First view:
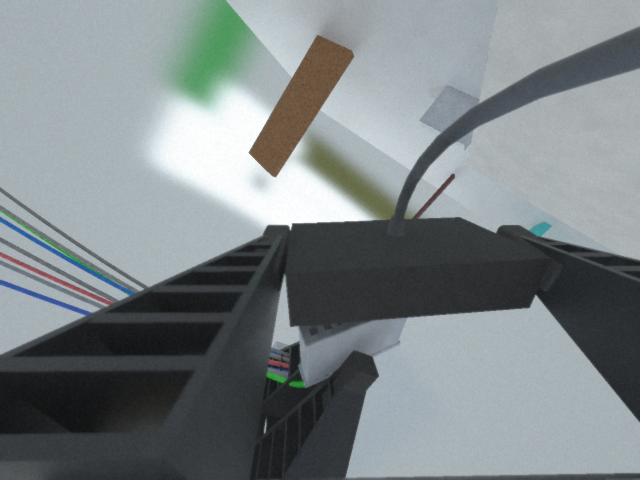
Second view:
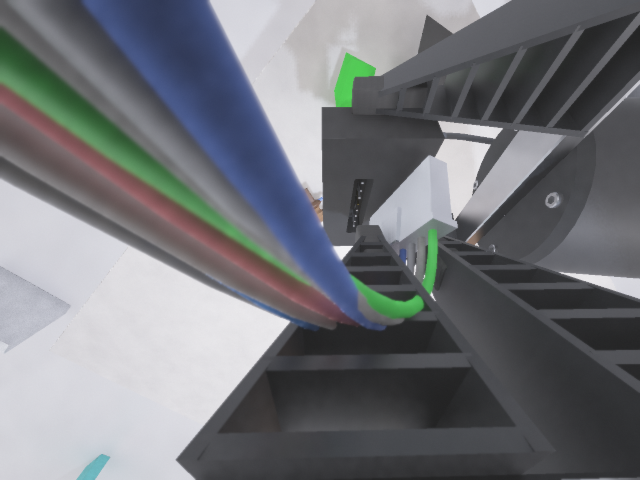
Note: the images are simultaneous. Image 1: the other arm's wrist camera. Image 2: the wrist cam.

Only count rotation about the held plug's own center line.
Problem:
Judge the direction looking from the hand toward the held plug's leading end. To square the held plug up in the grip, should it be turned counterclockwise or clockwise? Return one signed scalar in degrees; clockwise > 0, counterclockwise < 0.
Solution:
-18

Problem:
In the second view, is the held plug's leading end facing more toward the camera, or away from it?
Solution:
away

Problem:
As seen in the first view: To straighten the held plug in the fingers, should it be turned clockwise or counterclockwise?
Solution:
clockwise

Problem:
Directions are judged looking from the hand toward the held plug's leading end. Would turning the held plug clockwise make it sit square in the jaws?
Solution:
no

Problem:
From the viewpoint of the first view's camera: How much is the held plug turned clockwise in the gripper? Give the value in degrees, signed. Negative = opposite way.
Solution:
-18
